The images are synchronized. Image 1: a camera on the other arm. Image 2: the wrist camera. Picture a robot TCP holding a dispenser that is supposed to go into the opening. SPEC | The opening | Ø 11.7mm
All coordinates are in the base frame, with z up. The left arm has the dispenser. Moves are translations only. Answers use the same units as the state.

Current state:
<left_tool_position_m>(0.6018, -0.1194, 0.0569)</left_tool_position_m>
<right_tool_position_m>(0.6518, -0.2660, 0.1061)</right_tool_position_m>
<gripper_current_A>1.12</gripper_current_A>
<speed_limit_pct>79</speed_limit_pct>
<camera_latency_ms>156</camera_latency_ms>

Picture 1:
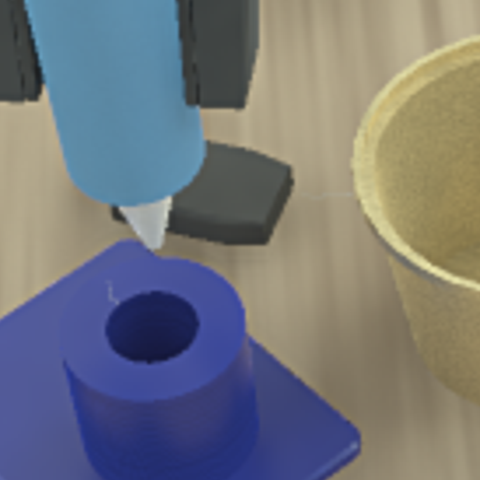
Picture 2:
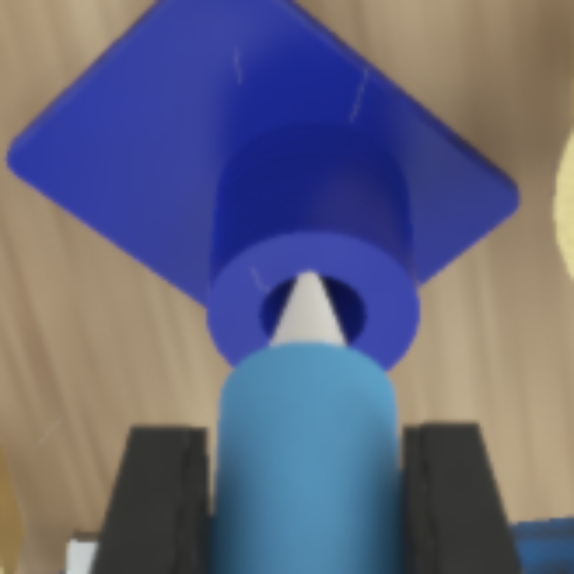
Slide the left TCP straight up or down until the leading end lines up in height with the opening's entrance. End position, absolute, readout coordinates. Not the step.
(0.6018, -0.1194, 0.0519)
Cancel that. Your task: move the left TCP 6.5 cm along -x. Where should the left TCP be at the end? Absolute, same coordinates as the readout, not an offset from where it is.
(0.5368, -0.1194, 0.0569)
